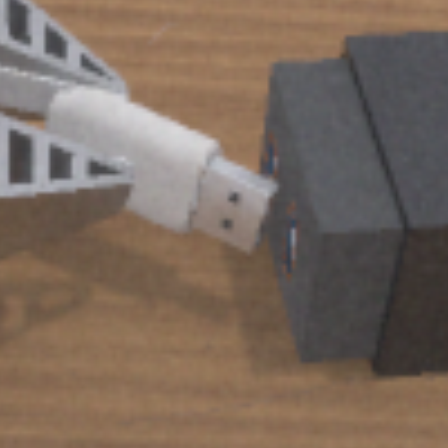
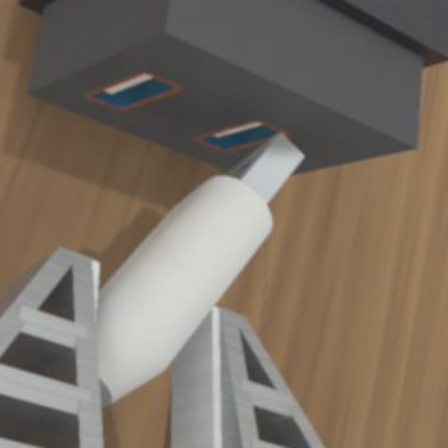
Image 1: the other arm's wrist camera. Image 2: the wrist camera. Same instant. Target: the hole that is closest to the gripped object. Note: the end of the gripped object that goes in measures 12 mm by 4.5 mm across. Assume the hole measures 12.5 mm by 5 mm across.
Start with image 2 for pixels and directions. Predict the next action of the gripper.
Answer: Swing the gripped object's back end 24° to the right and 28° further from the camera, pivoting on its tip. Roll it 15° clockwise, as seen from its back end. Move the gripped object 3.9 mm to the left and 4.6 mm further from the camera. Then guide it straight in.

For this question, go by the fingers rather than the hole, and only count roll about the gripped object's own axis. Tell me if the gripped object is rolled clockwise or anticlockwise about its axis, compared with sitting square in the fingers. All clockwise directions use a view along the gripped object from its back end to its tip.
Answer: Anticlockwise

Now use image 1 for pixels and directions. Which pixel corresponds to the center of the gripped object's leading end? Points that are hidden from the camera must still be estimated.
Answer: (266, 220)

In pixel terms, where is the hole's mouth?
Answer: (290, 243)

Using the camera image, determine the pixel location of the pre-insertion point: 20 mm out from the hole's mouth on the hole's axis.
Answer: (174, 251)

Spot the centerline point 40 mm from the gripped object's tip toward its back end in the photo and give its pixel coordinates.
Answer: (59, 123)

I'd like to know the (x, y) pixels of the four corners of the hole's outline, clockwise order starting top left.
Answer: (291, 206), (297, 227), (289, 279), (284, 258)

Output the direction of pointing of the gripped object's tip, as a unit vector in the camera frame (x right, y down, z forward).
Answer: [0.88, 0.44, -0.17]

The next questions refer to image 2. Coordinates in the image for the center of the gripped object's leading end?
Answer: (267, 162)

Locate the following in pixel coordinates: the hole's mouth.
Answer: (240, 136)

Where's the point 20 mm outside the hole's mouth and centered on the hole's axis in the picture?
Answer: (222, 279)

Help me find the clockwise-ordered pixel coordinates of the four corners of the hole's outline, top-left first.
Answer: (198, 139), (258, 121), (286, 133), (225, 149)

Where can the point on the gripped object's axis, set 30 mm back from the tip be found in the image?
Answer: (139, 317)

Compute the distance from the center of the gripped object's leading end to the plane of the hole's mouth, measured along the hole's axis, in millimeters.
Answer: 4.8 mm

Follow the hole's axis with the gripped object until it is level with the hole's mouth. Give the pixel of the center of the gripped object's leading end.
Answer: (271, 128)

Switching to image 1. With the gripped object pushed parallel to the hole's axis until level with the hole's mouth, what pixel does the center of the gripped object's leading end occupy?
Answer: (294, 218)
